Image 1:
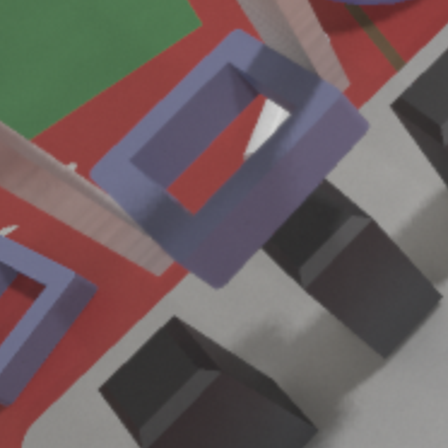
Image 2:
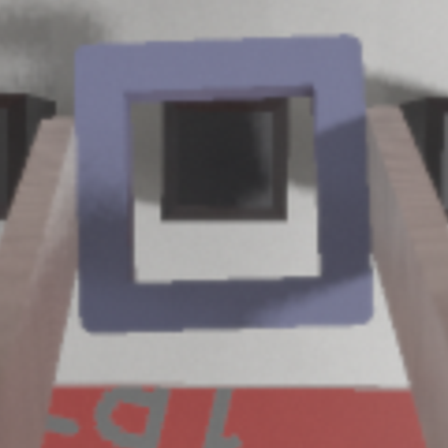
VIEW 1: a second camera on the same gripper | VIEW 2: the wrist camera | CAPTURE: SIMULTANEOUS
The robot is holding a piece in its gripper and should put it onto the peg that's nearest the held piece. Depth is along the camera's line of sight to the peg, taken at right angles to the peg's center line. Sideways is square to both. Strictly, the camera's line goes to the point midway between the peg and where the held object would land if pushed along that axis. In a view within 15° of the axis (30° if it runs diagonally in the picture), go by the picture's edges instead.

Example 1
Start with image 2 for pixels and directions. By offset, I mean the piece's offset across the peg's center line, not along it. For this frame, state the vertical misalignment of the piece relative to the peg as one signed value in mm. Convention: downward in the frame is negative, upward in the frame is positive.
-3 mm

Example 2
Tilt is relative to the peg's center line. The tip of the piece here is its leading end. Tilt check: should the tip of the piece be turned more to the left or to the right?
left

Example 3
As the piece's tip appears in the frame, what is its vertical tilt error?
Tip tilted down

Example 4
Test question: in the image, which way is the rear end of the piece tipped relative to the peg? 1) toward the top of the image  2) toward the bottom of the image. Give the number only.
1

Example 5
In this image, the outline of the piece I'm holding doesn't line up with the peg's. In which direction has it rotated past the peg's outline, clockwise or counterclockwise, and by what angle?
Counterclockwise, 3°.

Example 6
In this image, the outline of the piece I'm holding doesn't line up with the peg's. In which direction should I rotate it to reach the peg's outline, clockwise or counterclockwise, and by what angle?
Clockwise, 3°.

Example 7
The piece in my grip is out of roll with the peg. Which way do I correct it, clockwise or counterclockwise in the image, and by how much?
Clockwise, by 3°.
